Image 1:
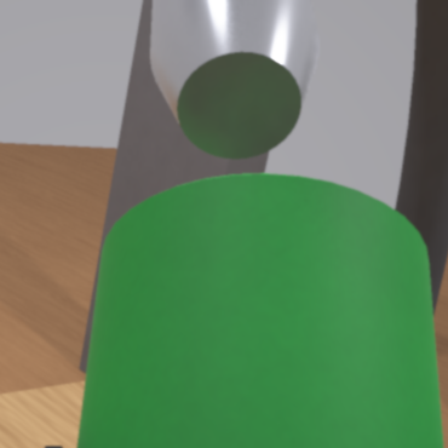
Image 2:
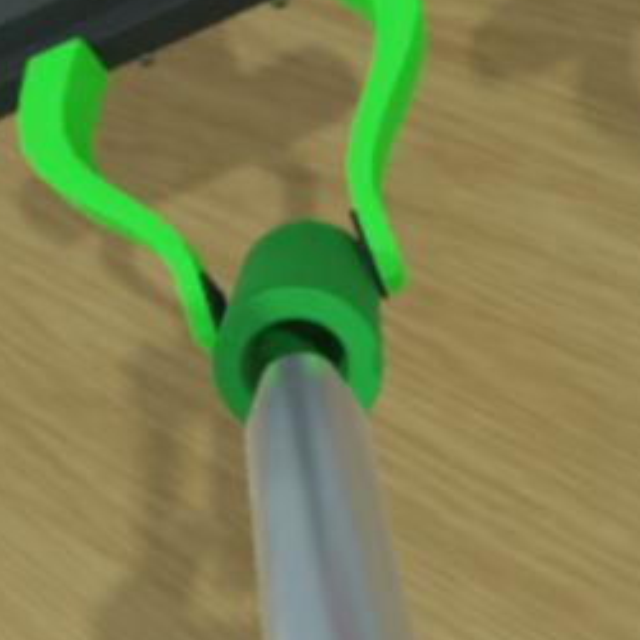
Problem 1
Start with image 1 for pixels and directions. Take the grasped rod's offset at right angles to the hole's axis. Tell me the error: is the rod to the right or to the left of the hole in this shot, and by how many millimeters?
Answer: To the left, 2.6 millimeters
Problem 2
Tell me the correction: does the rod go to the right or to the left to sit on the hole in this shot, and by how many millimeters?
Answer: To the right, 2.6 millimeters
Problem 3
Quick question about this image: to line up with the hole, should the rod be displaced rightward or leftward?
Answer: It should be displaced rightward.
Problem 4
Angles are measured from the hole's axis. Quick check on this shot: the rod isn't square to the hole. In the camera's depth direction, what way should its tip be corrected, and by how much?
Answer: Away from the camera, 17.0°
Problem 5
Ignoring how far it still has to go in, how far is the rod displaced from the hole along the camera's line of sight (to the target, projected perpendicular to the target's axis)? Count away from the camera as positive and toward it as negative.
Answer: -4.3 mm
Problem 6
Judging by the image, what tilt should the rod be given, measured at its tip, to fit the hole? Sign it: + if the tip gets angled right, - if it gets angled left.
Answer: -4.3°
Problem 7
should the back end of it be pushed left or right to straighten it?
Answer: right
